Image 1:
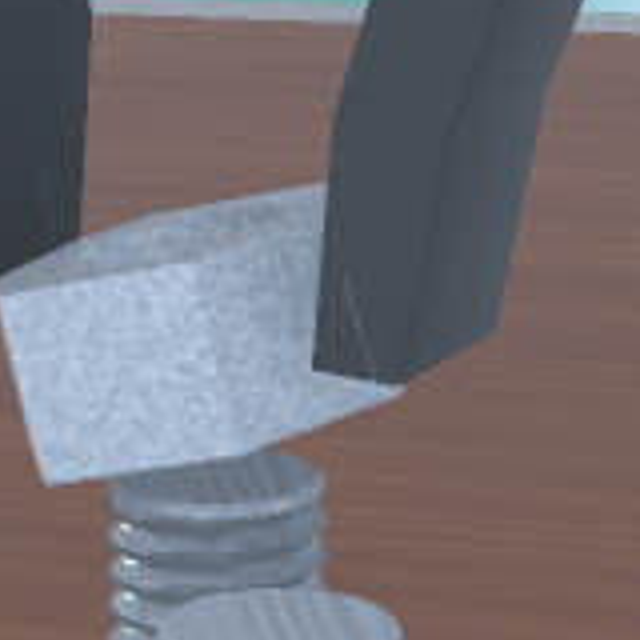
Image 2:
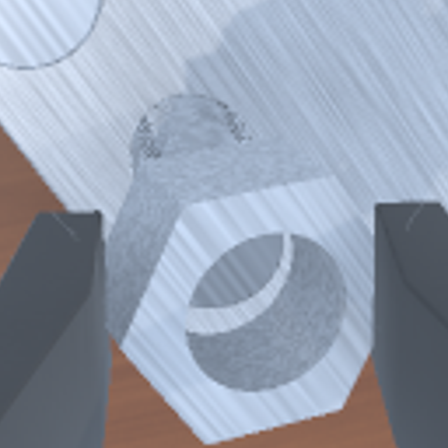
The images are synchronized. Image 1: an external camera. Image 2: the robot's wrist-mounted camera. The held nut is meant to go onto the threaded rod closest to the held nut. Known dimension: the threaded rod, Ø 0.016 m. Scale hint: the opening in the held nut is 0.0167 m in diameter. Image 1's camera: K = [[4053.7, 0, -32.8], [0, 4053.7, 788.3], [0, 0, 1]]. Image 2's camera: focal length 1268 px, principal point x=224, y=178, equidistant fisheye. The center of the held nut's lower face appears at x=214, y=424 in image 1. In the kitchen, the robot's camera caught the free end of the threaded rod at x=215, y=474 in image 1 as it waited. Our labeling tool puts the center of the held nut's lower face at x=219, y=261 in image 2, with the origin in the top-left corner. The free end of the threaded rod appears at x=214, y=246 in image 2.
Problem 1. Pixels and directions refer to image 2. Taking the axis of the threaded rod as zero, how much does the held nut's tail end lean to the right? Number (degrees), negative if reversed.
+14
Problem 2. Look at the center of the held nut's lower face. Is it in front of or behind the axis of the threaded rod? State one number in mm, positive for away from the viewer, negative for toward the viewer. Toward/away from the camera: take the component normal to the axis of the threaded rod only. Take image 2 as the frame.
0
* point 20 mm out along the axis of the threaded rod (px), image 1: x=213, y=196
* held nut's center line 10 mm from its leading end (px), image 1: x=181, y=287
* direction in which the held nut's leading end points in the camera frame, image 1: [0.25, 0.94, 0.24]
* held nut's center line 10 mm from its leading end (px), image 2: x=254, y=299
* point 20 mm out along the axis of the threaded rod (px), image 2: x=236, y=333
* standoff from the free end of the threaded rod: 4 mm
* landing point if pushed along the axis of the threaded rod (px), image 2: x=215, y=247
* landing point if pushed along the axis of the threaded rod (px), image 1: x=214, y=473
